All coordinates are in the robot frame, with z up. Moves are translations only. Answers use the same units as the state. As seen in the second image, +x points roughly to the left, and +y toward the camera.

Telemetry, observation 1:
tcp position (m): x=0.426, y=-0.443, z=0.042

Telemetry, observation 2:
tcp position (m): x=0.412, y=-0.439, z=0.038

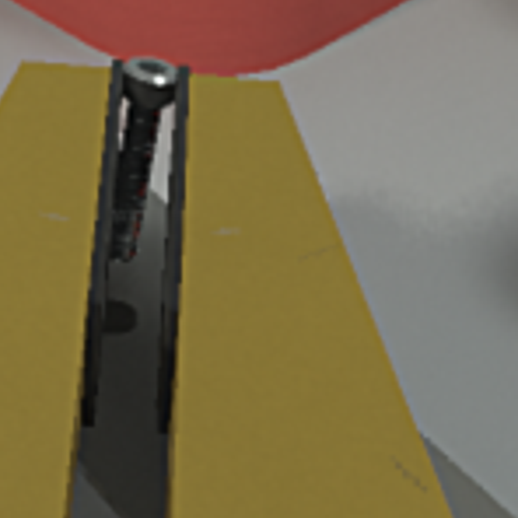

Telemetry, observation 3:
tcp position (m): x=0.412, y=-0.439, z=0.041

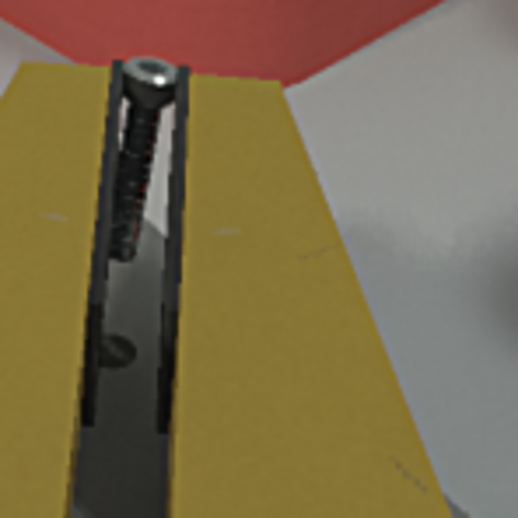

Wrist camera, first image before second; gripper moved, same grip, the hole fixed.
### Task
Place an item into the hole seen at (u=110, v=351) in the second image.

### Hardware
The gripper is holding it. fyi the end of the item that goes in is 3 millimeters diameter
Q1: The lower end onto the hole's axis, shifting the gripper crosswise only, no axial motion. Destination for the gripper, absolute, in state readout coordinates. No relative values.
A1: x=0.412, y=-0.433, z=0.041

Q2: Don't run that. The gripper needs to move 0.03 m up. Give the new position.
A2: x=0.412, y=-0.439, z=0.071

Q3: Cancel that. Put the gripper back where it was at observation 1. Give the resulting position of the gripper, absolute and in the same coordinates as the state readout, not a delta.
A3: x=0.426, y=-0.443, z=0.042
